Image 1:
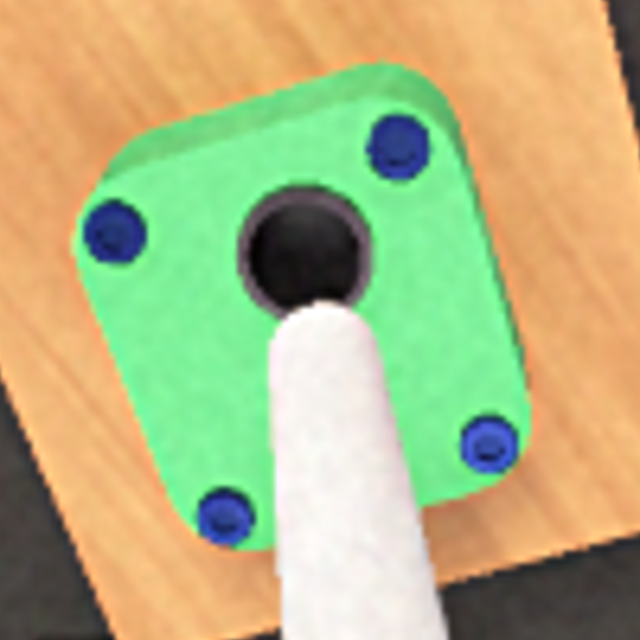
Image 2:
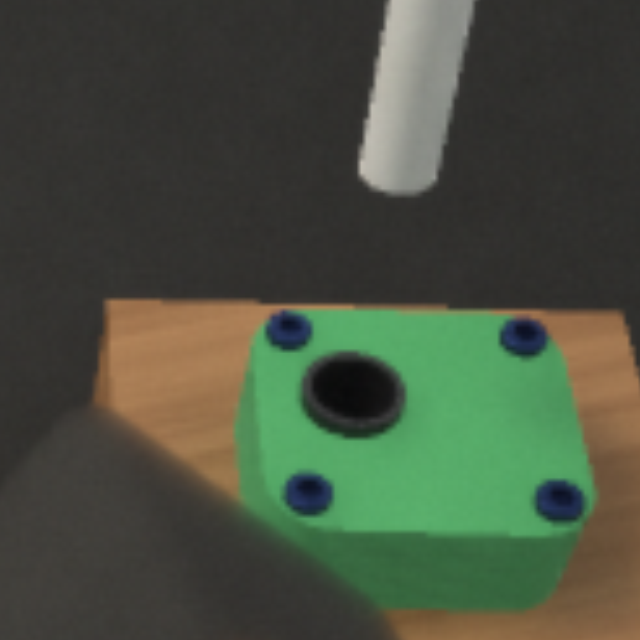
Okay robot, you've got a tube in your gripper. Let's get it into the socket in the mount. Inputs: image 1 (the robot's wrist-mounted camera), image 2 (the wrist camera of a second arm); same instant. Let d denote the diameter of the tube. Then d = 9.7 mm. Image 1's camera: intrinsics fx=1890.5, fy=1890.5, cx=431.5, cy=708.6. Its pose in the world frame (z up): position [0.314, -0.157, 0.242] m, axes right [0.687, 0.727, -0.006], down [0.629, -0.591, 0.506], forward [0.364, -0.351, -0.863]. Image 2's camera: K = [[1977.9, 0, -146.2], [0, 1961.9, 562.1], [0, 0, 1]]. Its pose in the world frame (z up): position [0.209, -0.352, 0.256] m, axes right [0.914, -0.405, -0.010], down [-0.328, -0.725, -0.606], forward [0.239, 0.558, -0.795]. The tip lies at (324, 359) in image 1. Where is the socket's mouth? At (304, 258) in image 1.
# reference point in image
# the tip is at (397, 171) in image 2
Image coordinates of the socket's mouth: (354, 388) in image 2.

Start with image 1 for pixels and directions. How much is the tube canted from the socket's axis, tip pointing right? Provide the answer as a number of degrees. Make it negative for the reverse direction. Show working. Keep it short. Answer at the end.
Tip at (324, 359)
50 mm back along its center line: (357, 586)
If it were straight, that would be at (282, 630)
The difference has a component of 65.0 px right
At about 15.77 px/mm, that's 65.0 / 15.77 = 4.1 mm
Its back end leans asin(4.1 / 50) = 5° that way, so its tip points left
So: -5
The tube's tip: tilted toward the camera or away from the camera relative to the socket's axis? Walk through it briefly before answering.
Tip at (324, 359)
50 mm back along its center line: (357, 586)
If it were straight, that would be at (282, 630)
The difference has a component of 55.1 px toward the camera
At about 13.97 px/mm, that's 55.1 / 13.97 = 3.9 mm
Its back end leans asin(3.9 / 50) = 4° that way, so its tip points away from the camera
So: away
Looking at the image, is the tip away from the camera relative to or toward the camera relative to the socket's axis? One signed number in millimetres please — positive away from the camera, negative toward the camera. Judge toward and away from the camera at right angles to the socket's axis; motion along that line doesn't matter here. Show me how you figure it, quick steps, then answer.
Image 1: tip at (324, 359), socket at (304, 258)
Image 2: tip at (397, 171), socket at (354, 388)
Let g be the gap along the axis, d the offset away from image 1's camera, and s the offset to the right in image 1
s ≈ 3.6 mm
In image 1 it looks 7.9 mm out along the axis: 0.3 g + 0.95 d - 0.03 s = 7.9
In image 2 it looks 28.0 mm out along the axis: 0.7 g - 0.14 d + 0.7 s = 28.0
Solving: g = 35.8 mm, d = -2.9 mm
So: -2.9
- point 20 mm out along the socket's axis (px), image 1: (291, 322)
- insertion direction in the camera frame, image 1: [0.01, -0.51, 0.86]
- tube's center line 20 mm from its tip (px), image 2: (425, 33)
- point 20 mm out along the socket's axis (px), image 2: (383, 287)
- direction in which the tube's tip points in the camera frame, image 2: [0.03, 0.69, 0.72]
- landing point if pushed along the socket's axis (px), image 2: (344, 364)
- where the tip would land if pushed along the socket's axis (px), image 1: (343, 238)
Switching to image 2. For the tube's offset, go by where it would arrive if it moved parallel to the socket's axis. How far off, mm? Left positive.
2.1 mm
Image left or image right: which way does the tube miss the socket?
Image left
